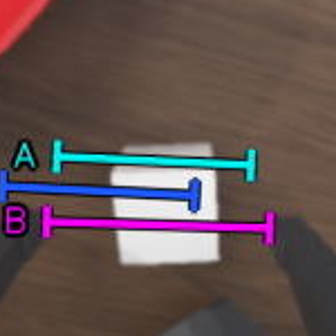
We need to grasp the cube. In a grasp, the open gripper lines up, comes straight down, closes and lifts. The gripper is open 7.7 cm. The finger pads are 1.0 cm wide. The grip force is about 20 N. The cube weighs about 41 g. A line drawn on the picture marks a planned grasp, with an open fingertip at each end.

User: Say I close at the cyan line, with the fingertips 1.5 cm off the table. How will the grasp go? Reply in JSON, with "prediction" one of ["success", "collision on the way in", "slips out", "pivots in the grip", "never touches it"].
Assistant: {"prediction": "success"}
